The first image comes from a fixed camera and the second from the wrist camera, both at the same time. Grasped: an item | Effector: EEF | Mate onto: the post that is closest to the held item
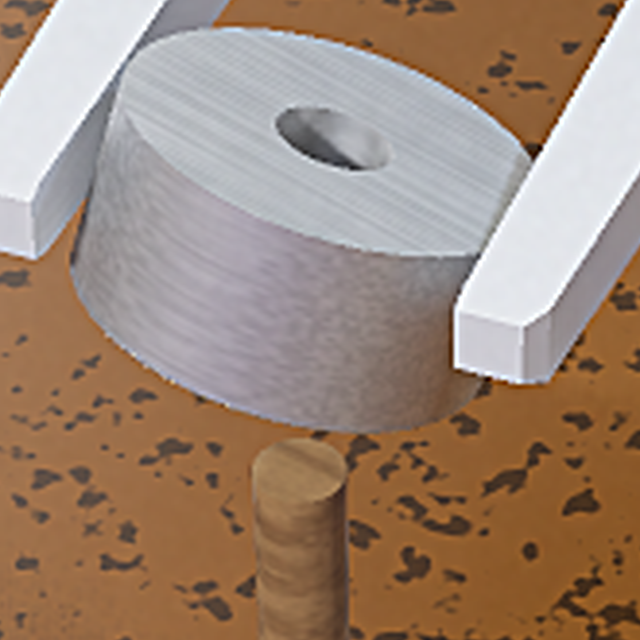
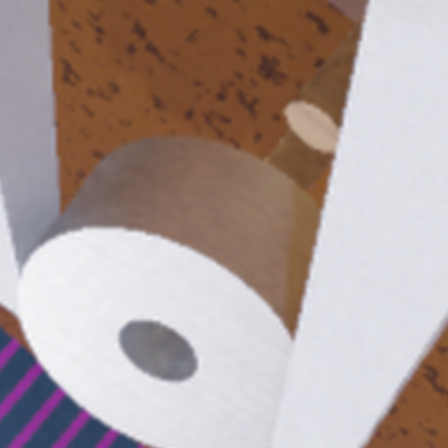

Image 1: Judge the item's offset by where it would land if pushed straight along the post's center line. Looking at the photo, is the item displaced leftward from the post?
Yes
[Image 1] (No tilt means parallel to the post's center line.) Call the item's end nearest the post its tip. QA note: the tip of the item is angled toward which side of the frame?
Left
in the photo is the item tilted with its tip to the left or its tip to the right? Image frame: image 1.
left
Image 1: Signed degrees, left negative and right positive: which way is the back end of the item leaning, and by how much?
+17°
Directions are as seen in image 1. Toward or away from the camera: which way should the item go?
Away from the camera
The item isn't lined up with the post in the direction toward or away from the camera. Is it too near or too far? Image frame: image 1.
Too near
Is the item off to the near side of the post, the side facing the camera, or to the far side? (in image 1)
near
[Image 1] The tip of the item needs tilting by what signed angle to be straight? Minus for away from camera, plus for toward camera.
-11°
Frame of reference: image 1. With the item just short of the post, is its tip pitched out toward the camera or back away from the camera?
Out toward the camera
